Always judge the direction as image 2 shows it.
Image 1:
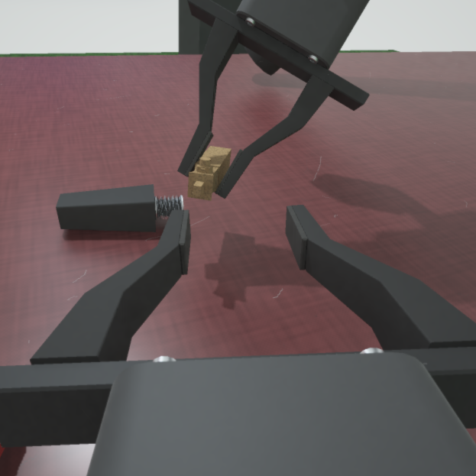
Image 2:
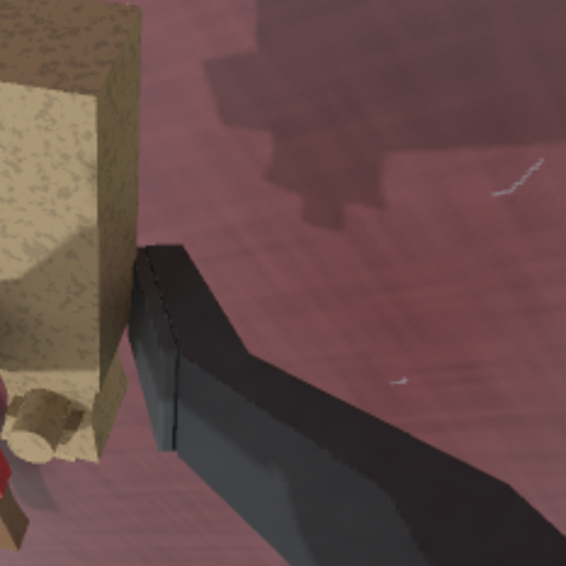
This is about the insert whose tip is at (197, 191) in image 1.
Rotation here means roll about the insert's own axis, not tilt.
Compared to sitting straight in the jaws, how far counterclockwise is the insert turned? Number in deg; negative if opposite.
-22

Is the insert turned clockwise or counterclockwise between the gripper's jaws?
clockwise

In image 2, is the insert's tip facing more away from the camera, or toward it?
away
